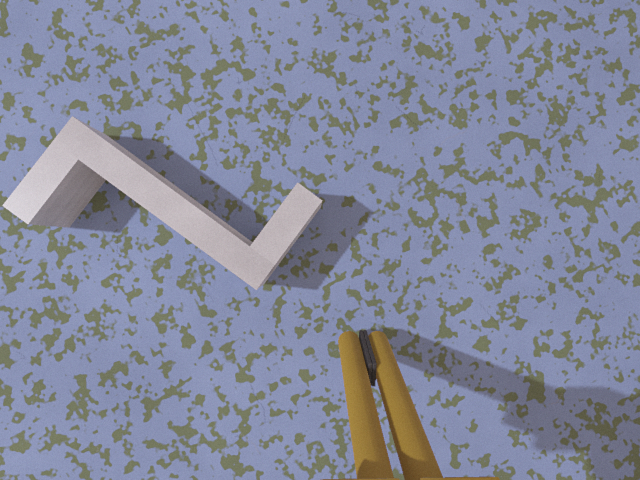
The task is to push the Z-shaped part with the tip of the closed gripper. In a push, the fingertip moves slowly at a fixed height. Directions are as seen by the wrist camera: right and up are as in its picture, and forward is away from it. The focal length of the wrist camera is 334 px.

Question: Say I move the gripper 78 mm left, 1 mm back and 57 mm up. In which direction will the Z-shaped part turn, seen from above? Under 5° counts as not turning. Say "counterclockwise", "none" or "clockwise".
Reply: none
